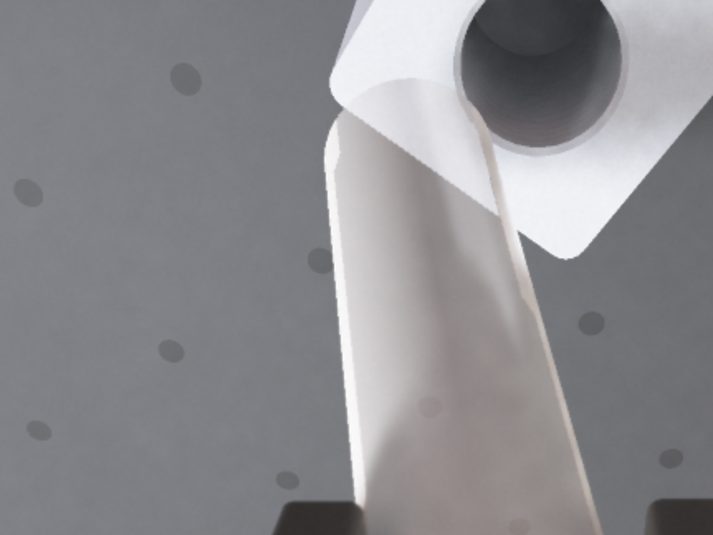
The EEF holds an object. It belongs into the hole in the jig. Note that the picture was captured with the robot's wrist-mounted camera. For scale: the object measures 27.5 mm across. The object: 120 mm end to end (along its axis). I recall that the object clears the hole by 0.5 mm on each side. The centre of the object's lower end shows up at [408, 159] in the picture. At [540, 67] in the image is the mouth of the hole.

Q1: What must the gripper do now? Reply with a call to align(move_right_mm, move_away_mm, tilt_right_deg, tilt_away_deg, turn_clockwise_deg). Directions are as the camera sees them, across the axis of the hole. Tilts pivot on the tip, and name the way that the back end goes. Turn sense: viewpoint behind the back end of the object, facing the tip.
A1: align(21.7, -7.4, -9, -8, 0)
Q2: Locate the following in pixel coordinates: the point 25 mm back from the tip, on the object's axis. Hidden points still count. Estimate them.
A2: [424, 246]
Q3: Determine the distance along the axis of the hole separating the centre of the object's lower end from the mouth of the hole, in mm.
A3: 25.0 mm
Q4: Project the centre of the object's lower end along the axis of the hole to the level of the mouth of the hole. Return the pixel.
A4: [417, 104]
